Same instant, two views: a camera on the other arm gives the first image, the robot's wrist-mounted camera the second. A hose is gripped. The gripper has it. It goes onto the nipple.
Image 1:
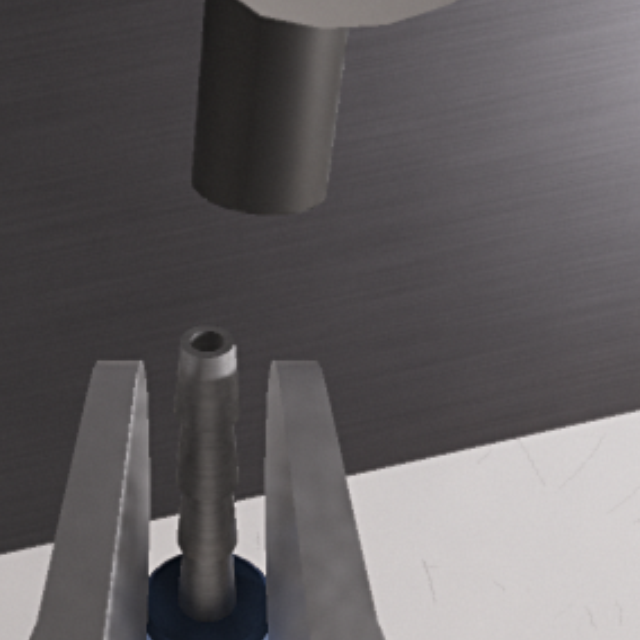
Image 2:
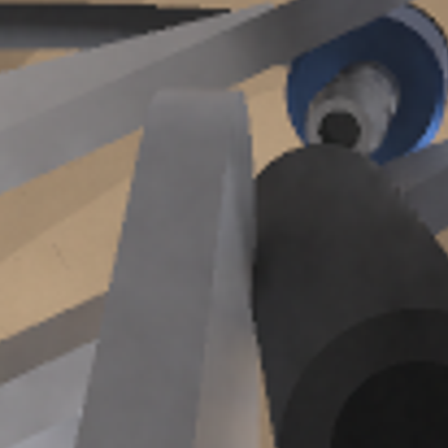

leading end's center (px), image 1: (258, 191)

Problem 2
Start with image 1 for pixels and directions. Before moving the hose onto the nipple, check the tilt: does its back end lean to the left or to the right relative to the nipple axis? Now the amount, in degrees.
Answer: 4° right

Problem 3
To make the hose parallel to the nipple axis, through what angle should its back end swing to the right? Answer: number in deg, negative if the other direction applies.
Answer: -4
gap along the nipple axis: 11.2 mm
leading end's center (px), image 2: (321, 226)
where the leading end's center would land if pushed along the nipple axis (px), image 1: (253, 354)

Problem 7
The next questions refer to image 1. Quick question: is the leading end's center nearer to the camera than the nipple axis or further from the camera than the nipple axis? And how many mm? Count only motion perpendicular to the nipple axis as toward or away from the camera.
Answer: 1.2 mm nearer
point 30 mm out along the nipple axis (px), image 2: (280, 216)
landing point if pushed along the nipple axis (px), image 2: (339, 193)
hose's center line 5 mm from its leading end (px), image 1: (267, 103)

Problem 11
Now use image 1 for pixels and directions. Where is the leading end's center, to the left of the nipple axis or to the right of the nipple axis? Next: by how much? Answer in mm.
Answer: 2.8 mm right
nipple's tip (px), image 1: (207, 341)
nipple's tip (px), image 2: (339, 131)
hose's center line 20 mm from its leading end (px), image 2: (363, 321)
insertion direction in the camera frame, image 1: [0.00, 0.86, 0.50]

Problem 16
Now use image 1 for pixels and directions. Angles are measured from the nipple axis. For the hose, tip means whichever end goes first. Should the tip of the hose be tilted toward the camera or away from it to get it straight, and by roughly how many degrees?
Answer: Away from the camera, 7°

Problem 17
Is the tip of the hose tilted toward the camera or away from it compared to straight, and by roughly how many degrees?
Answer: Toward the camera, 7°
